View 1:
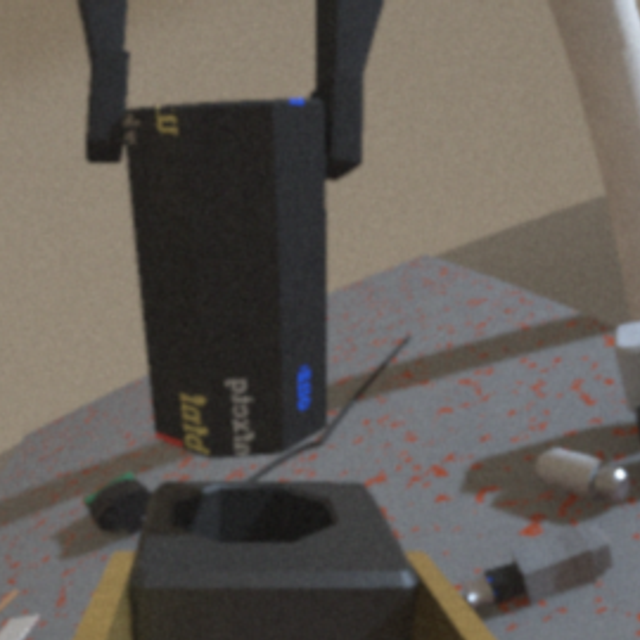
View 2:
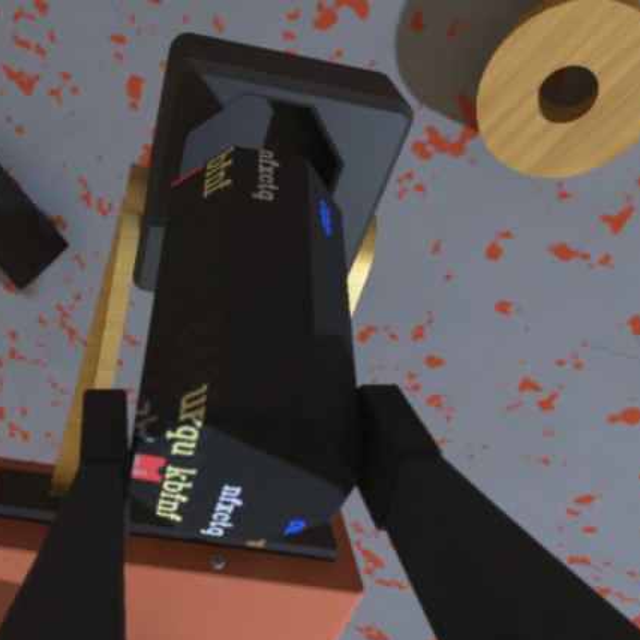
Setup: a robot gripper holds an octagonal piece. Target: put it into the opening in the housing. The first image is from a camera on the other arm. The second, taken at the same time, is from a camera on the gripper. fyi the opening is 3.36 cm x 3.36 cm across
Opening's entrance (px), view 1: (251, 509)
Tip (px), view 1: (239, 420)
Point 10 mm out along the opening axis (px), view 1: (252, 464)
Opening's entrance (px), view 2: (255, 182)
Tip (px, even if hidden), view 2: (248, 224)
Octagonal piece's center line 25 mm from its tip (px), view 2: (245, 310)
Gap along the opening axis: 19.6 mm
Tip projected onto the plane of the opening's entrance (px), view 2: (241, 184)
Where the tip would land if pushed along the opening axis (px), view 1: (238, 511)
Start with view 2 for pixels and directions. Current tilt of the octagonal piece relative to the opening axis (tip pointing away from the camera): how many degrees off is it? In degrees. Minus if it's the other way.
-9
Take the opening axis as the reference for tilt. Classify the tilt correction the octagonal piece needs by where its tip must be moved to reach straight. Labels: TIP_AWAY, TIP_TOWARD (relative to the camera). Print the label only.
TIP_AWAY
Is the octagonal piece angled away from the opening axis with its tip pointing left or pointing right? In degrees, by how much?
8 degrees right
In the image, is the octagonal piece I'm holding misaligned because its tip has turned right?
Yes
